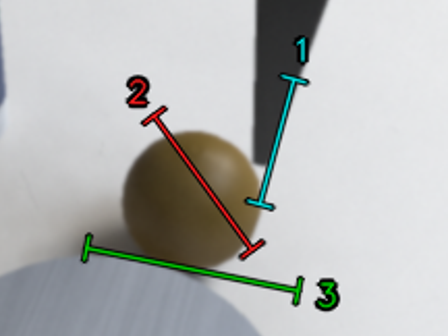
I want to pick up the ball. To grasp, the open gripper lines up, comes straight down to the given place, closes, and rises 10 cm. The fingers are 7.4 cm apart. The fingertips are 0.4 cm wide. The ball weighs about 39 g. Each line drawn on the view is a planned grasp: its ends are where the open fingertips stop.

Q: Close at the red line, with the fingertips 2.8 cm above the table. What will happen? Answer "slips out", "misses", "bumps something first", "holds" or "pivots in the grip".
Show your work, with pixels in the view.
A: Open fingertips: (154, 115) and (252, 249)
Way in: clear.
The fingers overlap it by 2.2 cm from their tips.
Width at the pads: 4.8 cm
Once gripped, the pads press on it about 15° from head-on.
Weight: about 39 g
Center of mass: (191, 200), 0.7 cm horizontally from the middle of where it's gripped
The pads can hold that.
Answer: holds
